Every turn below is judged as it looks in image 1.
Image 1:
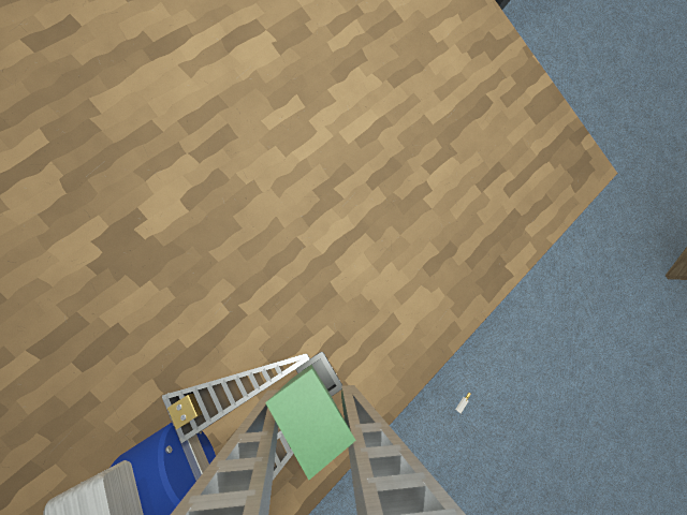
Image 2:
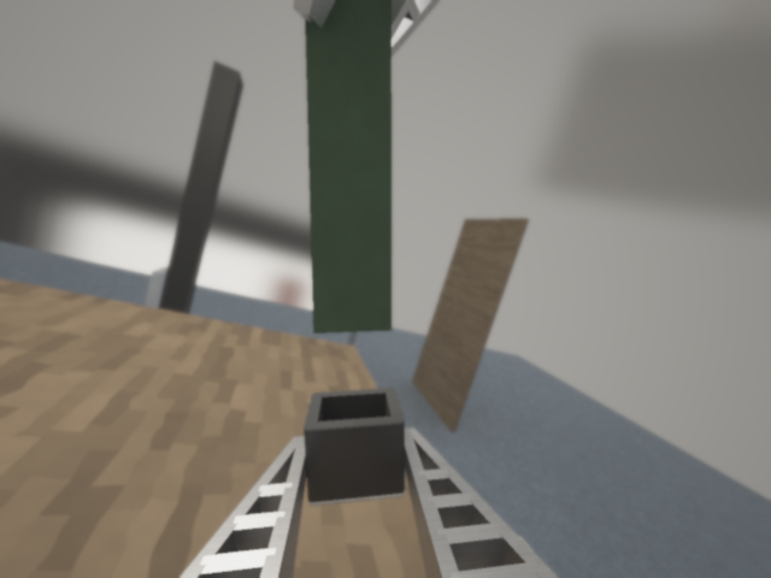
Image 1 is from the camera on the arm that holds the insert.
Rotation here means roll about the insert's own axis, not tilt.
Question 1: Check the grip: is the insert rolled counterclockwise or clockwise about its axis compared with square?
counterclockwise
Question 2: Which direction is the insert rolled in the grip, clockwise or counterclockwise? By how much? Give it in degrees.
counterclockwise, 32°
